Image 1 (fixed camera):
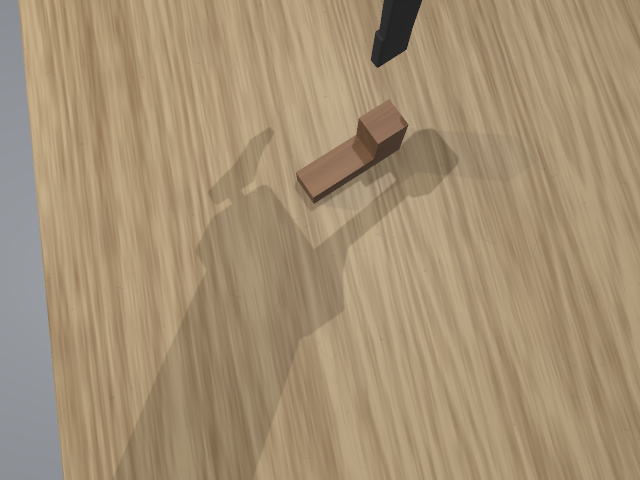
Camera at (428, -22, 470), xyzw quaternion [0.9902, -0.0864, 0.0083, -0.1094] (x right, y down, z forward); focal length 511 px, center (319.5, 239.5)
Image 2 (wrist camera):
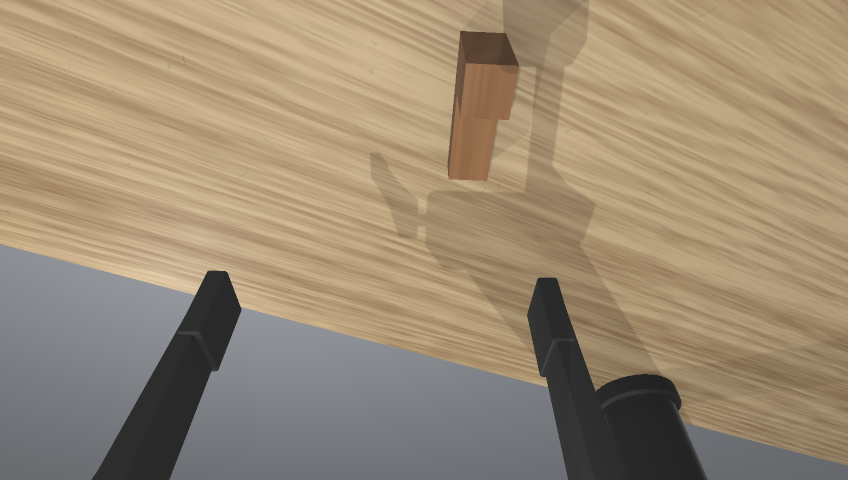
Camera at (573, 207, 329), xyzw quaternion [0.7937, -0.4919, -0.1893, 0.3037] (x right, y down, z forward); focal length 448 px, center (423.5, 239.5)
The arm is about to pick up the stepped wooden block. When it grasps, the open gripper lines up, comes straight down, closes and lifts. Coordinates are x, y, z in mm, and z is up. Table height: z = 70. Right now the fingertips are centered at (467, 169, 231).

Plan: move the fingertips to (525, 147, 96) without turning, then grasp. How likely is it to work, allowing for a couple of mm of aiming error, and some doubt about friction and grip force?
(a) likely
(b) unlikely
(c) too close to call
c

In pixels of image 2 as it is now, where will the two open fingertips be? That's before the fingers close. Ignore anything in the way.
(391, 26) and (588, 32)

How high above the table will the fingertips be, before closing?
26 mm
